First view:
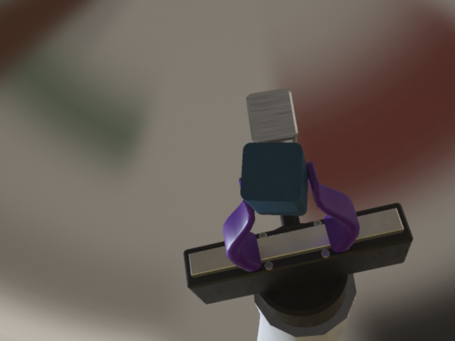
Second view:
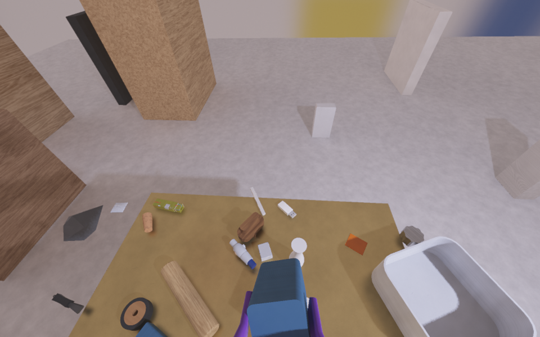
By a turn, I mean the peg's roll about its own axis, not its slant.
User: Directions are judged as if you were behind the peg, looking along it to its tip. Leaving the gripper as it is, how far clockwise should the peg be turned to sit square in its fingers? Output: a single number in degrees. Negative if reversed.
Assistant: 15

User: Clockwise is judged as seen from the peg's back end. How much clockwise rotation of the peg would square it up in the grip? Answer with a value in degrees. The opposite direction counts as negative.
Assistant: 15

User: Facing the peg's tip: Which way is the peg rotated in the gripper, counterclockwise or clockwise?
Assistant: Clockwise

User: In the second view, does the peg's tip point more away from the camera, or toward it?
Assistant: Away

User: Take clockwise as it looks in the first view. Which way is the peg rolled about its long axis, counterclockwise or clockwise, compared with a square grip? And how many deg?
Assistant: 15° clockwise

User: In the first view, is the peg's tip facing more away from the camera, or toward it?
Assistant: Toward
